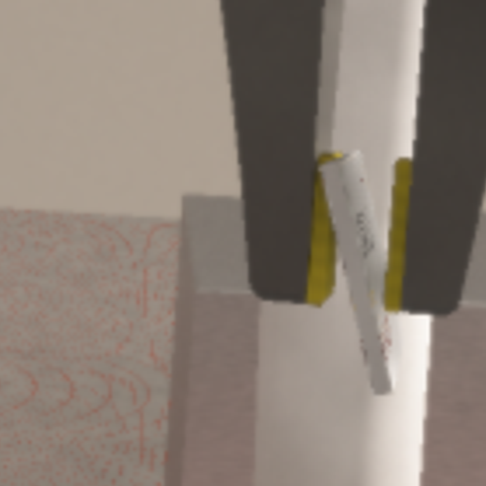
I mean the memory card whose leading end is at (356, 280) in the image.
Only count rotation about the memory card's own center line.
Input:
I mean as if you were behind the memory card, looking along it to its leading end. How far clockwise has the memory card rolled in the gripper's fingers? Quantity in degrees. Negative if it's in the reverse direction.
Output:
+17
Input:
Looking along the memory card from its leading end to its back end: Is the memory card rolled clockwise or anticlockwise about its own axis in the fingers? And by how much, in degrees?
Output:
Anticlockwise, 17°
